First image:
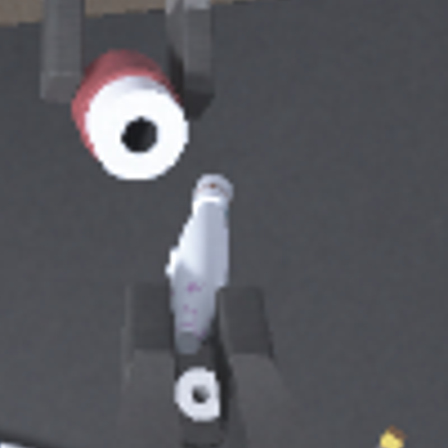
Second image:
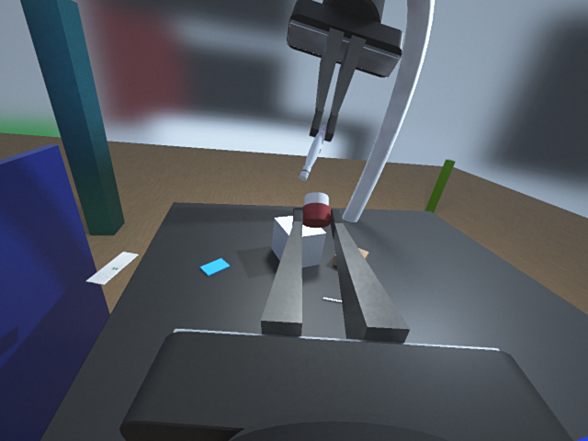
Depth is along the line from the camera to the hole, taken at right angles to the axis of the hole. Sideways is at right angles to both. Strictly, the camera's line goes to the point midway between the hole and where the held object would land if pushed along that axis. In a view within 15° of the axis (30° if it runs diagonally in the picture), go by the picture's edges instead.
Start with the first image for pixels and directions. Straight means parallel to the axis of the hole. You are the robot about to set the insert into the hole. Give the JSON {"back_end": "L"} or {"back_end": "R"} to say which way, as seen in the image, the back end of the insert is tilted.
{"back_end": "L"}
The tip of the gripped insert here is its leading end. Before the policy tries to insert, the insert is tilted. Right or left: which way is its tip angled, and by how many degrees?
Right, 16 degrees
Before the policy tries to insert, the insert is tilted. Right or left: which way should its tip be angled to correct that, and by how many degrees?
Left, 16 degrees
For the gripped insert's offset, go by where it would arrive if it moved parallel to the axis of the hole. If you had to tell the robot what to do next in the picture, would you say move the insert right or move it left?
I'd say move it left.
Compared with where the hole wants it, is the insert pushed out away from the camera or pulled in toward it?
Pushed out
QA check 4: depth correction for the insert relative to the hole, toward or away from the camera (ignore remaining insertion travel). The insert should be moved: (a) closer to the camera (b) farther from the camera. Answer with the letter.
a
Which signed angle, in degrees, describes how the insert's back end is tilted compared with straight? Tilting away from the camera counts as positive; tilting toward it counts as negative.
-10°
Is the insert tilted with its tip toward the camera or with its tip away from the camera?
It's tilted 10° with its tip away from the camera.
